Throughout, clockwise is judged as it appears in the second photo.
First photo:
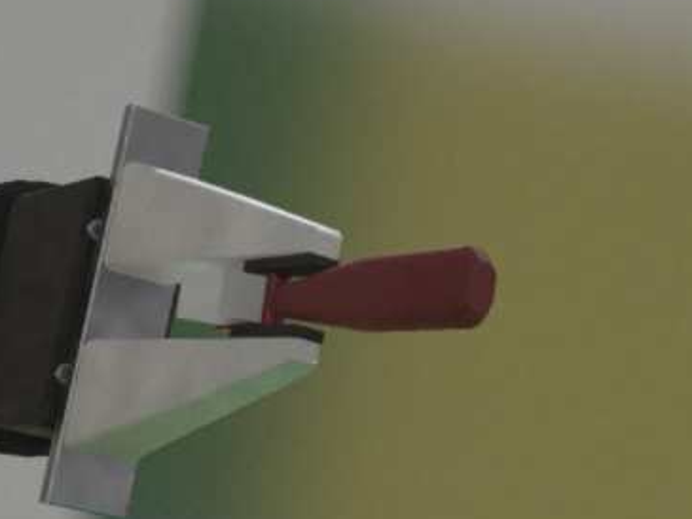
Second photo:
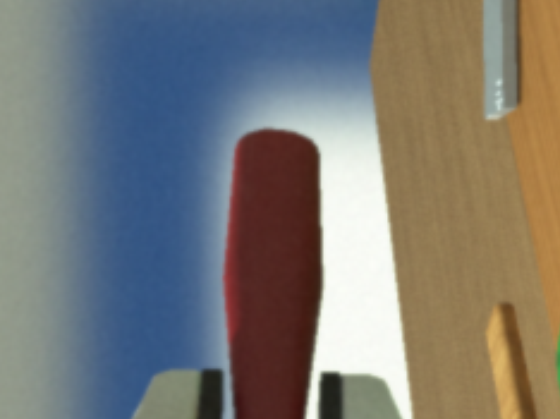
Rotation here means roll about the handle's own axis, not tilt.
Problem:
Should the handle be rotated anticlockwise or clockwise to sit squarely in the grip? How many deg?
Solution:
anticlockwise, 4.1°
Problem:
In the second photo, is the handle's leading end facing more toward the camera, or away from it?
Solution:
away
